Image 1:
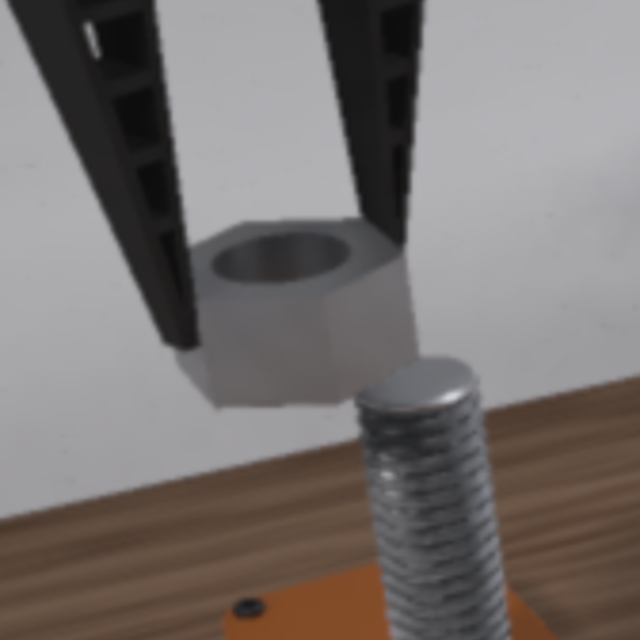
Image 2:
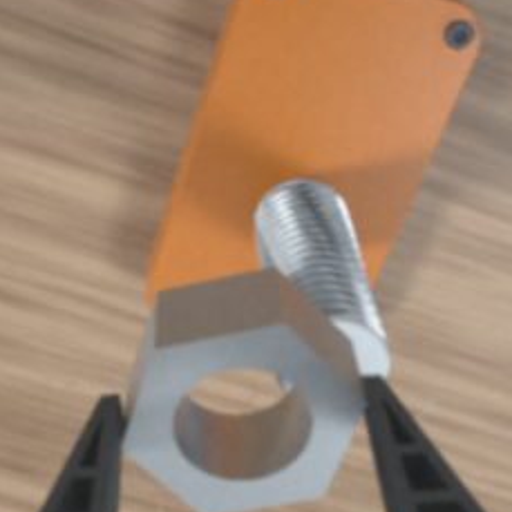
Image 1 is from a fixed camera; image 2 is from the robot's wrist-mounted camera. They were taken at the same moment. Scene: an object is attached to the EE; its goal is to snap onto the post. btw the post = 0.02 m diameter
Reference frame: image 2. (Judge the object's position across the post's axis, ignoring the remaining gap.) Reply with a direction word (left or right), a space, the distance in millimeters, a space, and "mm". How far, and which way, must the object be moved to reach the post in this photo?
right 15.3 mm
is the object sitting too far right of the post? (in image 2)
no
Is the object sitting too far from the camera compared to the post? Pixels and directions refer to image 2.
No
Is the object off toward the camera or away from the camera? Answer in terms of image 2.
toward the camera
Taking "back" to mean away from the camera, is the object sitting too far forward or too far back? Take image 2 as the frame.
too far forward
